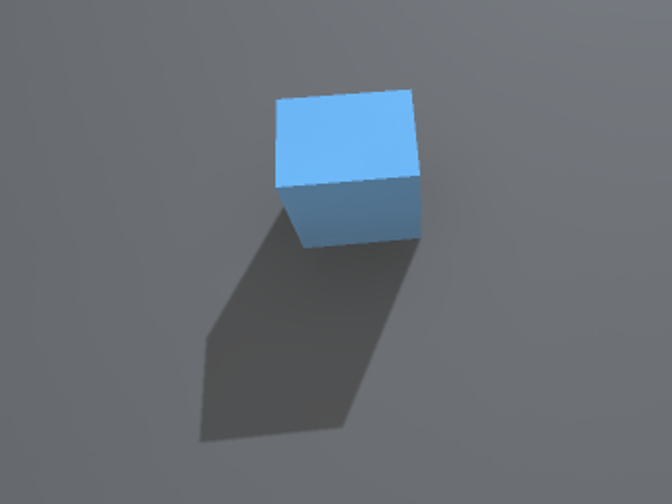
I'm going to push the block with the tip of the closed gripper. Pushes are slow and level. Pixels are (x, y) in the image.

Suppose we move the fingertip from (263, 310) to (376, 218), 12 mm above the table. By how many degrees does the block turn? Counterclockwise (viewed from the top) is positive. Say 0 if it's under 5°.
10
